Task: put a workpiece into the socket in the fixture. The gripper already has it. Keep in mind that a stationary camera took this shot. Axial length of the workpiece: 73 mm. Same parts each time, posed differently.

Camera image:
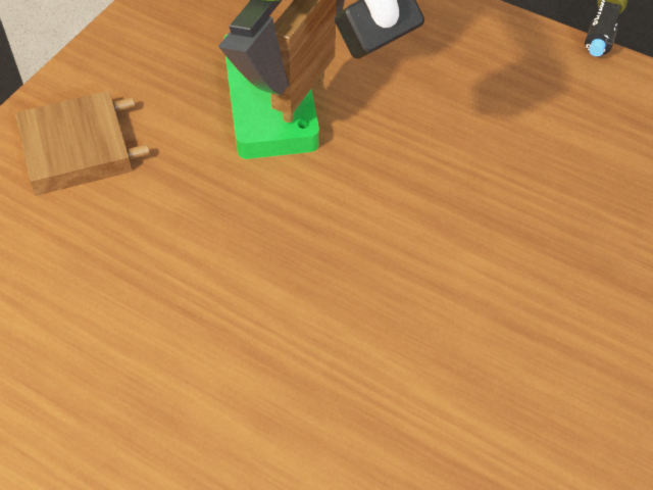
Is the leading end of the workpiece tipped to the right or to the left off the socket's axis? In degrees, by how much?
0°
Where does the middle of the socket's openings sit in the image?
(299, 99)

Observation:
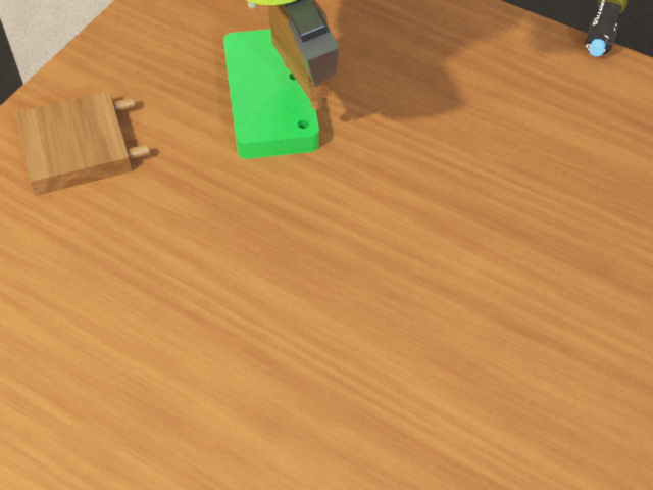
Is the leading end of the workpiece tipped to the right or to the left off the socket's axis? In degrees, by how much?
right, 3°
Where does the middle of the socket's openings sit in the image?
(299, 99)

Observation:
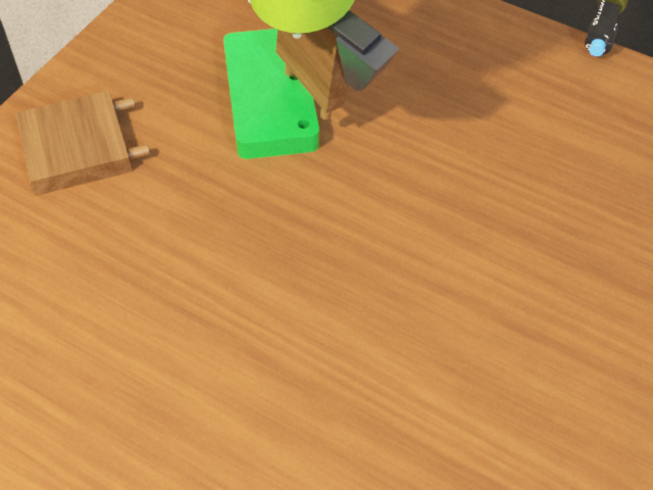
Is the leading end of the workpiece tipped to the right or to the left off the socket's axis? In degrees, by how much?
left, 6°
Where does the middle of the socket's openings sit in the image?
(299, 99)

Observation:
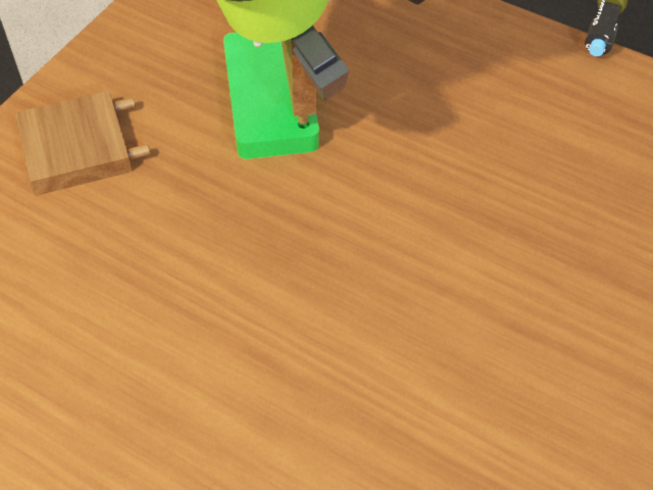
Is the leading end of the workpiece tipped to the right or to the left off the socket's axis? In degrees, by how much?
0°
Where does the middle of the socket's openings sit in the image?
(299, 99)

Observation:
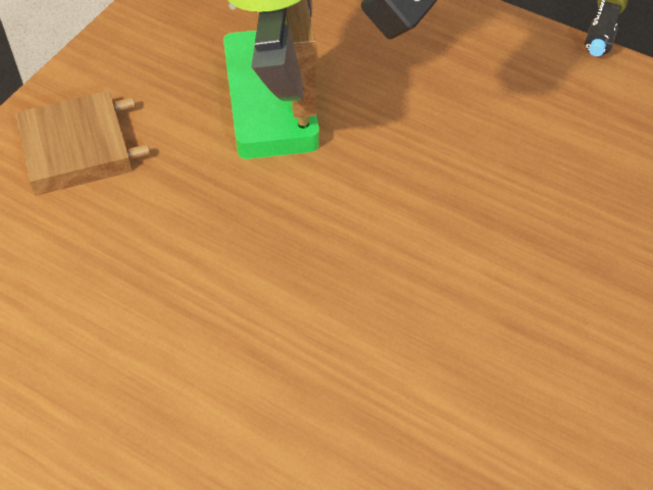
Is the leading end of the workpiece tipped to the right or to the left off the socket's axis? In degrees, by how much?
0°
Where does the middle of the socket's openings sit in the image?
(299, 99)

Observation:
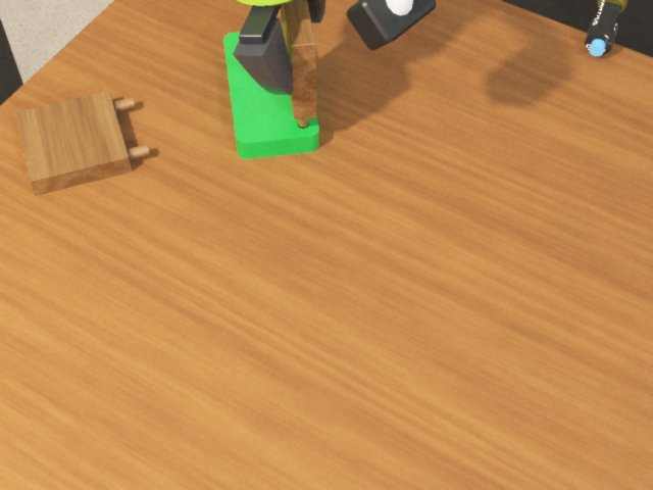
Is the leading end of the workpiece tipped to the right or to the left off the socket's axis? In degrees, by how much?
0°
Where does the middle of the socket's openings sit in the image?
(299, 99)

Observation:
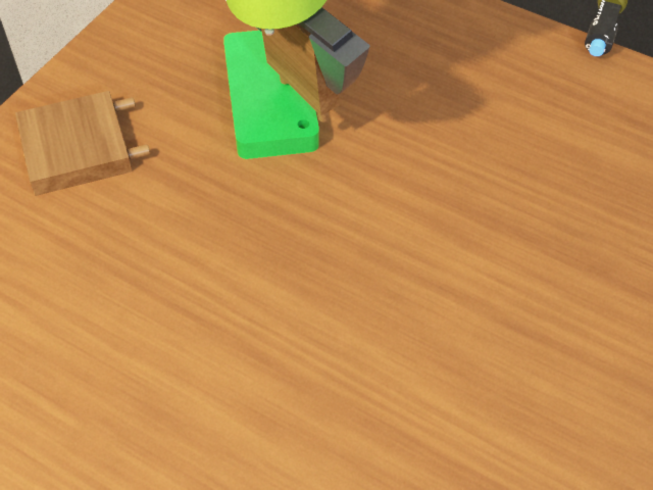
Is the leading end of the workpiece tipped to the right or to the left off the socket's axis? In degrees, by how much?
right, 4°
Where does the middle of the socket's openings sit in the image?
(299, 99)

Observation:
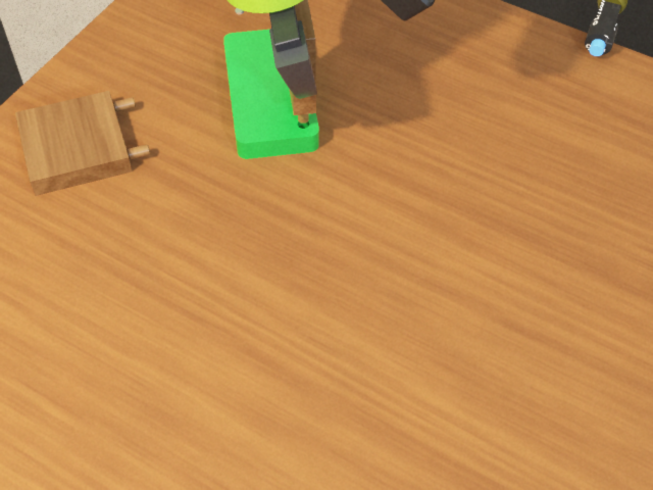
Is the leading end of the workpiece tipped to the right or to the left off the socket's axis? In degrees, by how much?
0°
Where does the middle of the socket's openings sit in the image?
(299, 99)
